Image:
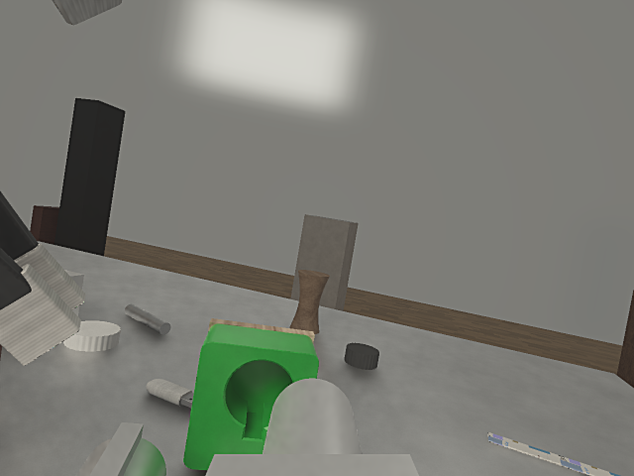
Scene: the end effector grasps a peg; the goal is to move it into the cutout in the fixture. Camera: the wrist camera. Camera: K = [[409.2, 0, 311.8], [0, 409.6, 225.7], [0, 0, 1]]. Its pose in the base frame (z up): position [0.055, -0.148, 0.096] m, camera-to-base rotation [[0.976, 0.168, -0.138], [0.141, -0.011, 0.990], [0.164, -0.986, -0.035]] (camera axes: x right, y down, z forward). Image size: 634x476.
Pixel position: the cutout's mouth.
(260, 395)
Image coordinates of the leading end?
(312, 419)
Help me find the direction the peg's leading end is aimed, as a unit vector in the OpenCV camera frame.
[0.00, 0.00, 1.00]
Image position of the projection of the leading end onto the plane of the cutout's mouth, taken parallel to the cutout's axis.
(303, 380)
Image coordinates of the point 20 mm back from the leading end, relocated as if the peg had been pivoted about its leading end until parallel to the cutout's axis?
(317, 446)
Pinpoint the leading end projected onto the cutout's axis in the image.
(258, 438)
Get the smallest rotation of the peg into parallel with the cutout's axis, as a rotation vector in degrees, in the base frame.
[2, 1, 7]
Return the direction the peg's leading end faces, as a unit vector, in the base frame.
[-0.14, 0.99, -0.03]
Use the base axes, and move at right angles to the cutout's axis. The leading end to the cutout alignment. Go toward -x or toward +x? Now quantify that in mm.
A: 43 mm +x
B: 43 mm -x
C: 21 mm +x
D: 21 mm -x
D
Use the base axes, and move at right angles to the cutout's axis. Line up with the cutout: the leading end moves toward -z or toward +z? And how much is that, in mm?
11 mm -z
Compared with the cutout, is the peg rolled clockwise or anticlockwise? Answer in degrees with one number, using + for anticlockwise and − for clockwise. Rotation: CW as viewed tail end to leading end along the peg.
9
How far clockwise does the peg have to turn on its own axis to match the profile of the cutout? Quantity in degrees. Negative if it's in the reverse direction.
9
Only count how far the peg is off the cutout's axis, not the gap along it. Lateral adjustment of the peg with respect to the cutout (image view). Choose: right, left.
Left
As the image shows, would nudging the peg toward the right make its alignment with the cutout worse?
Yes
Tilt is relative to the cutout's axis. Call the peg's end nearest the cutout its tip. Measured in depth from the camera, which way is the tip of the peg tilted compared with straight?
Away from the camera
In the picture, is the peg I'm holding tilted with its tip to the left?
No
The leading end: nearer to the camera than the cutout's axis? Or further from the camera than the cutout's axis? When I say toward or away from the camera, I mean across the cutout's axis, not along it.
nearer
